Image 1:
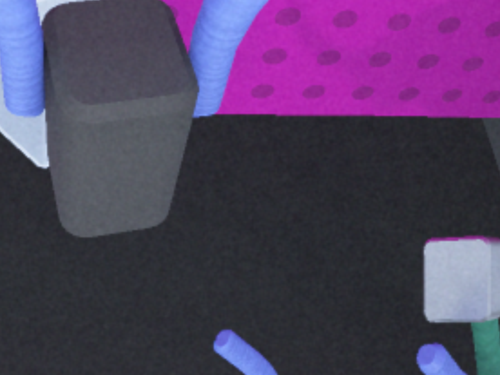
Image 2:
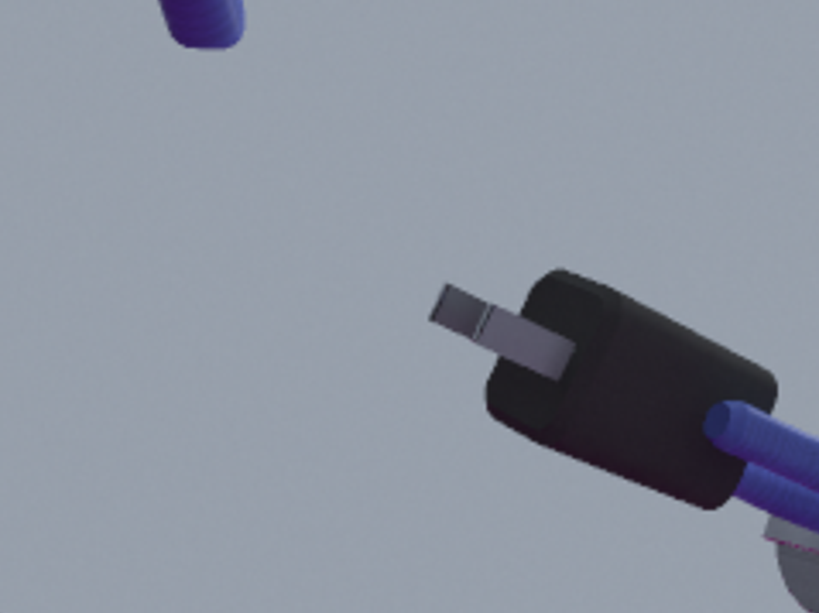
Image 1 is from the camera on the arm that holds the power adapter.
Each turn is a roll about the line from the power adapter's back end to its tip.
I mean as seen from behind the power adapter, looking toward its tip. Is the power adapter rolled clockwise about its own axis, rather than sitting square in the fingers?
No
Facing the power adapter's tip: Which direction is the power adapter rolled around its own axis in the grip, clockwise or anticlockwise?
Clockwise
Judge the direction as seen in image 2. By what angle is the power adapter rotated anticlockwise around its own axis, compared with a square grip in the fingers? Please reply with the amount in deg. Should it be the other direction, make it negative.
-9
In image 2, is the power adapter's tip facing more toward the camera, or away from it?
Toward
